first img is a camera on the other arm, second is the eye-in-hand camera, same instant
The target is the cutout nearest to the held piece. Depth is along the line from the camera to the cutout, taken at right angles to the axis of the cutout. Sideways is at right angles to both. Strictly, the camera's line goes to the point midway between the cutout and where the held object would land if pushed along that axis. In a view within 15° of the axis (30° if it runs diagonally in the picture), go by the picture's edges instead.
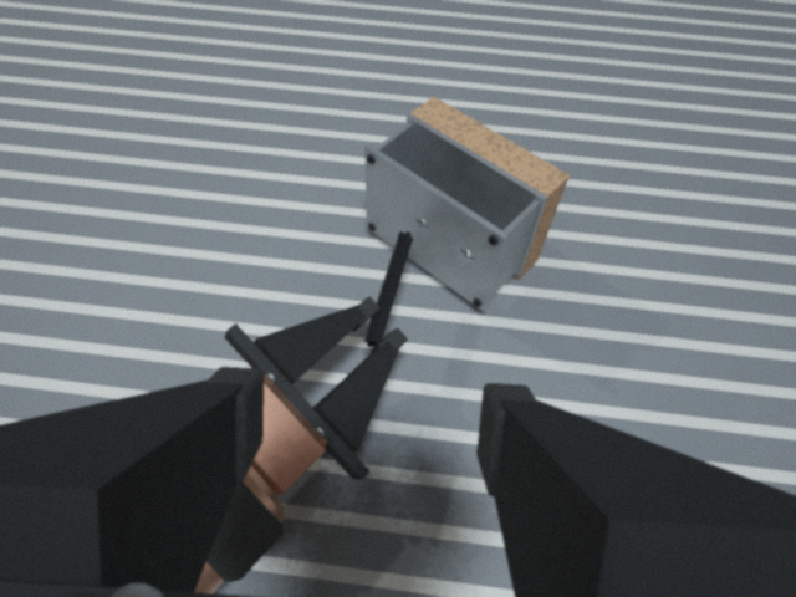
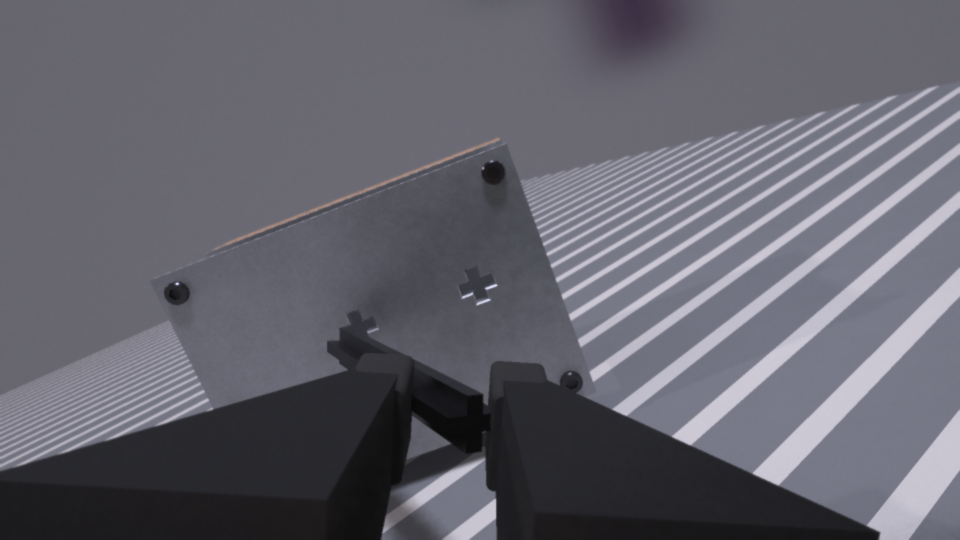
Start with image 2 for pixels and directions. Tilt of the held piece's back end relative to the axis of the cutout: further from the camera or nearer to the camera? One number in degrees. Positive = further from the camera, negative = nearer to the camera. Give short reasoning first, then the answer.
Leading end at [344, 345]
50 mm back along its center line: [418, 390]
If it were straight, that would be at [288, 440]
The difference has a component of 91.2 px nearer to the camera
At about 5.35 px/mm, that's 91.2 / 5.35 = 17.0 mm
Its back end leans asin(17.0 / 50) = 20° that way, so its leading end points further from the camera
=> -20
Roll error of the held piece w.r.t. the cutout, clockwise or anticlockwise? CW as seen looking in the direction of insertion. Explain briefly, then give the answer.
Across its leading end, its midline runs from [344, 363] to [344, 327]
Matched to the cutout, that would run from [351, 361] to [337, 329]
So it's rolled about 24° clockwise
=> Clockwise
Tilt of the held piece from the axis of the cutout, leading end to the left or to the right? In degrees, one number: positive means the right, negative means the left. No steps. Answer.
-18
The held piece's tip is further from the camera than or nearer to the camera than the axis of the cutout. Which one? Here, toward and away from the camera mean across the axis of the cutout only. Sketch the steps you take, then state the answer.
Image 2: leading end at [344, 345], cutout at [358, 328]
Image 1: leading end at [406, 235], cutout at [421, 224]
Let g be the gap along the axis, d the offset away from image 2's camera, and s the offset to the right in image 2
s ≈ -1.0 mm
In image 2 it looks 5.1 mm out along the axis: 0.34 g + 0.94 d + 0.01 s = 5.1
In image 1 it looks 10.8 mm out along the axis: 0.85 g + 0.48 d + 0.22 s = 10.8
Solving: g = 12.4 mm, d = 0.9 mm
=> Further
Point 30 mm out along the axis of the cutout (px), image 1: [387, 254]
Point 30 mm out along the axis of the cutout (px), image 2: [335, 370]
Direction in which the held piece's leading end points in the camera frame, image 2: [-0.44, -0.06, 0.89]
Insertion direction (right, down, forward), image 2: [-0.01, -0.21, 0.98]
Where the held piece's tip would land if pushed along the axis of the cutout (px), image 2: [353, 330]
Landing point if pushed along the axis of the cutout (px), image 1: [420, 223]
